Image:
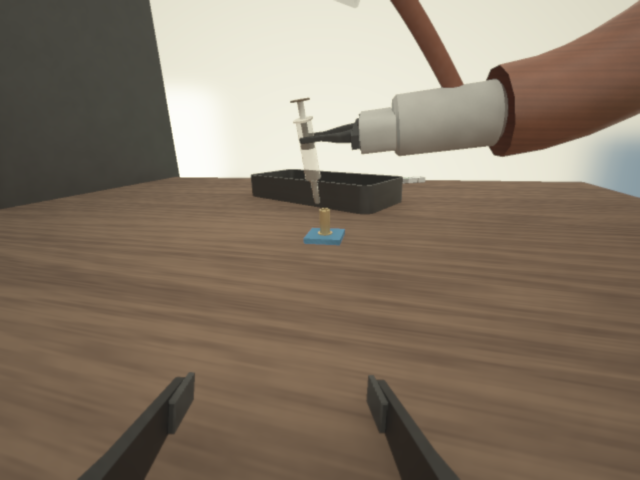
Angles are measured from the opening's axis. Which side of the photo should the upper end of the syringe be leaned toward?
The right.

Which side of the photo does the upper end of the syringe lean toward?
The left.

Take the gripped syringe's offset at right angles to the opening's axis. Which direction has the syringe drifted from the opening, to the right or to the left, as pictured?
It has drifted to the left.

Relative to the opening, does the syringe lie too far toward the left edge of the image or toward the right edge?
It lies too far toward the left edge.

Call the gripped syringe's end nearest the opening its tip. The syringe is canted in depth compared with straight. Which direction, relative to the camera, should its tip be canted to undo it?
Toward the camera
